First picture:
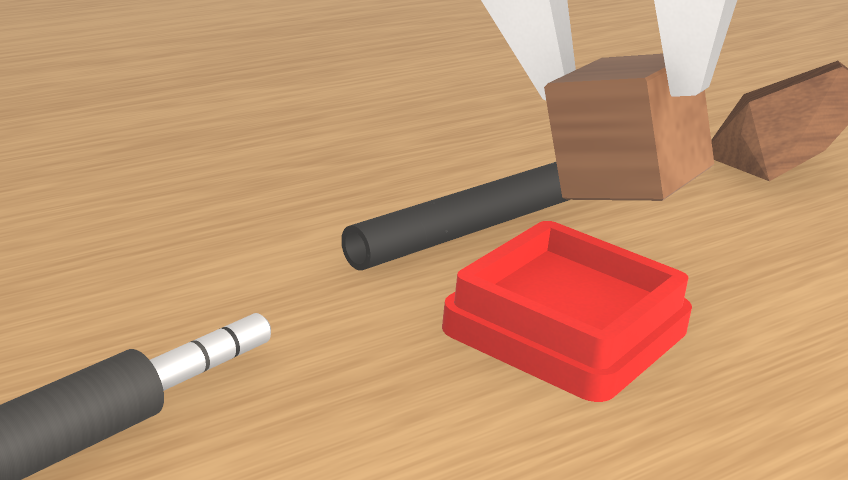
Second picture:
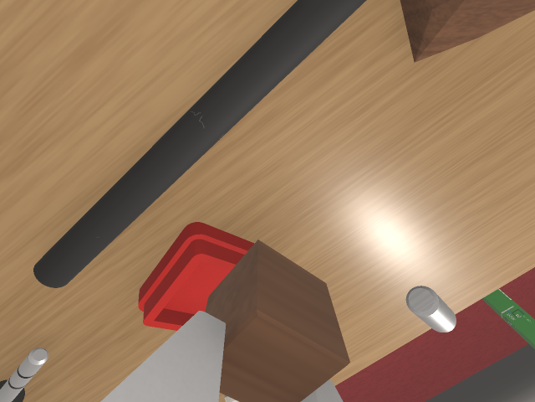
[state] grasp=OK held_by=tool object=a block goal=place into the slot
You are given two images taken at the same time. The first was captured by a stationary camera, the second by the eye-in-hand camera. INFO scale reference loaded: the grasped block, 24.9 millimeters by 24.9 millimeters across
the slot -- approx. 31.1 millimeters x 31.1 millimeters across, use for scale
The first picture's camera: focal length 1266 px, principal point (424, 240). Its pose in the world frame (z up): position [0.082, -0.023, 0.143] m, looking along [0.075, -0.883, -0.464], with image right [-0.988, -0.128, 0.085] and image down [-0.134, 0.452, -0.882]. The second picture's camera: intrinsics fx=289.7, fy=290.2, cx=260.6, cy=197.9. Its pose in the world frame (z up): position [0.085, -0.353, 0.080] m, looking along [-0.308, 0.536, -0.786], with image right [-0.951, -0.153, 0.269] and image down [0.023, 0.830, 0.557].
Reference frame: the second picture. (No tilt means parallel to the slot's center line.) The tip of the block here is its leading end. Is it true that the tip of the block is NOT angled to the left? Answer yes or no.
yes
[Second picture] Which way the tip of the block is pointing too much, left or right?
It points too much to the right.
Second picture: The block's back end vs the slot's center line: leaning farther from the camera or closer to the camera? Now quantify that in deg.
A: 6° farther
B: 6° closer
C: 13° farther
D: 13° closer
D
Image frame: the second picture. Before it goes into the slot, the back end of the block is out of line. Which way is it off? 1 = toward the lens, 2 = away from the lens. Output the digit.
1
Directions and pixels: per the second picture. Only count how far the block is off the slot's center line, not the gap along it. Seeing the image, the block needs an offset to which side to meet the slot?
The left
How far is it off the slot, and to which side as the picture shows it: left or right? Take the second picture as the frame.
17 mm to the right
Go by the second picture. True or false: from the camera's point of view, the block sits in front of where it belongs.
True
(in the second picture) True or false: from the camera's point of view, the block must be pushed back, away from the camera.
True
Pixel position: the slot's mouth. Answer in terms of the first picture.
(574, 275)
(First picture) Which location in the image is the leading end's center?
(639, 183)
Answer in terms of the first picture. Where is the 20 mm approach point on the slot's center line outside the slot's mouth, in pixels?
(587, 191)
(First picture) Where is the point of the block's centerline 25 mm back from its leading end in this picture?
(622, 74)
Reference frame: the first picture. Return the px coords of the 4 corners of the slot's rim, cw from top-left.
(473, 275), (550, 227), (672, 275), (601, 330)
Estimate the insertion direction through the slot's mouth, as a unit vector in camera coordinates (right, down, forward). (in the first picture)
[-0.08, 0.88, 0.46]
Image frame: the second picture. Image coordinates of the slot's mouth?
(214, 301)
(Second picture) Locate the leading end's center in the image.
(266, 288)
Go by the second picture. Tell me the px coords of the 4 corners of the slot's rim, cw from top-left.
(200, 261), (272, 284), (225, 333), (153, 320)
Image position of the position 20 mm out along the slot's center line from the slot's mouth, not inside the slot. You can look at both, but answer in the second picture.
(224, 356)
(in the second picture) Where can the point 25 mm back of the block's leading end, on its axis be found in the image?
(268, 366)
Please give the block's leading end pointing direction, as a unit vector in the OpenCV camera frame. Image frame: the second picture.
[0.00, -0.41, 0.91]
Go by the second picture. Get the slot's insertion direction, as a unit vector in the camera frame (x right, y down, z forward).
[-0.27, -0.56, 0.79]
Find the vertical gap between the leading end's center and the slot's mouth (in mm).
14 mm
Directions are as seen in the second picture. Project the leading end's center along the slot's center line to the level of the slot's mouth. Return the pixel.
(255, 255)
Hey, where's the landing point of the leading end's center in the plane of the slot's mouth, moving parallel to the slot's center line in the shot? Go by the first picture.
(629, 237)
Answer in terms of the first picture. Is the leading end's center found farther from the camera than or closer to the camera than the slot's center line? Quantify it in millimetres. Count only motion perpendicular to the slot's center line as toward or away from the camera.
Farther, 22 mm
